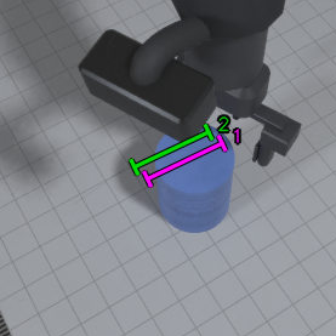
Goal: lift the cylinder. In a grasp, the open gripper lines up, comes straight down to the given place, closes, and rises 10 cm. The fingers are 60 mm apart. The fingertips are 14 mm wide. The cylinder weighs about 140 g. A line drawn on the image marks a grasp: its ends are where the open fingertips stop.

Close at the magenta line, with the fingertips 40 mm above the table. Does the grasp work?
Yes.
